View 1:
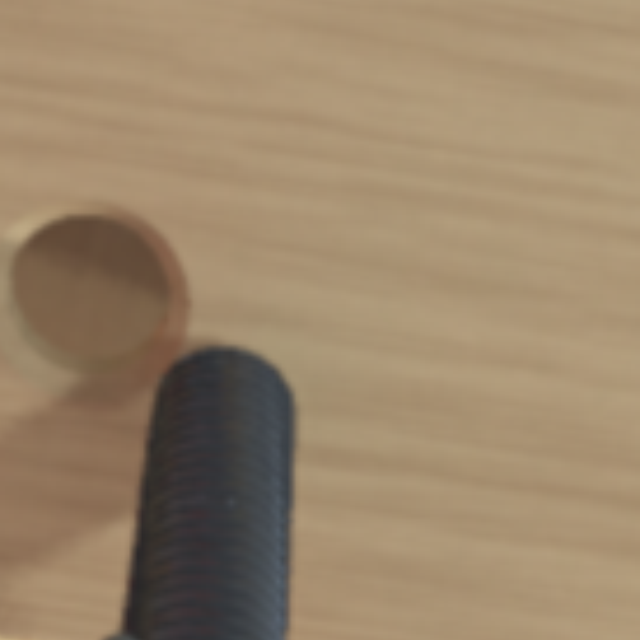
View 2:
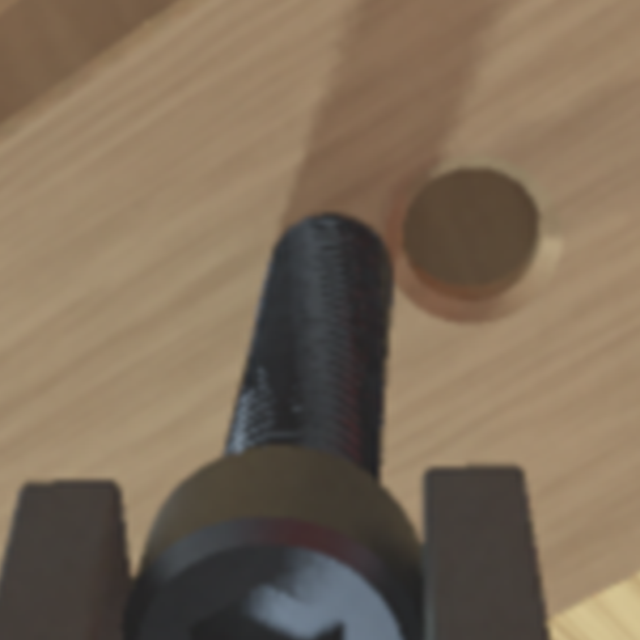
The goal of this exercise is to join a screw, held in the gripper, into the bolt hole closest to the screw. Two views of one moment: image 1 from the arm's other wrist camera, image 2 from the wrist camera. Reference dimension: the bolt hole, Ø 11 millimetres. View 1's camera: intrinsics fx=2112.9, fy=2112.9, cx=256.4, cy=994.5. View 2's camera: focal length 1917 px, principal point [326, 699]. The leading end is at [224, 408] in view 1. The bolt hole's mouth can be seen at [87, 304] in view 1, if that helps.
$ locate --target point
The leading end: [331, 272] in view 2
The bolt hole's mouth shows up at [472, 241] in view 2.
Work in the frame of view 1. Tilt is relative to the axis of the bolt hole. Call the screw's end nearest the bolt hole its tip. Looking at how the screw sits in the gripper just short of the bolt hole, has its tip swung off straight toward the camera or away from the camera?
Its tip has swung 5° toward the camera.
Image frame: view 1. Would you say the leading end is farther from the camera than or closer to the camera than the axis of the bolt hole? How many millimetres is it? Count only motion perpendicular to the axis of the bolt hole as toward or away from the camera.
Farther, 4.8 mm
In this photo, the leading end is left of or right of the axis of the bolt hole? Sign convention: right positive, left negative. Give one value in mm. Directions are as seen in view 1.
9.9
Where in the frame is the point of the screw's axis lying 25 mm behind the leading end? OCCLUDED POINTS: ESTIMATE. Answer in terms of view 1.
[205, 622]
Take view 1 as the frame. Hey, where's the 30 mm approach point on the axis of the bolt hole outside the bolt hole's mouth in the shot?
[48, 514]
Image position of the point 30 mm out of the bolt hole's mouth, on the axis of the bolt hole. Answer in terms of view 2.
[493, 421]
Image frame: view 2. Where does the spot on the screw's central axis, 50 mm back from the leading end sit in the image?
[284, 571]
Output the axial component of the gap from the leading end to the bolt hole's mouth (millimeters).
2.6 mm
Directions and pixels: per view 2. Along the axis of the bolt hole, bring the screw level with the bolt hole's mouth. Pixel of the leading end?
[332, 259]
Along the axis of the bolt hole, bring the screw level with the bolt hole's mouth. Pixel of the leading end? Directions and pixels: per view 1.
[225, 392]
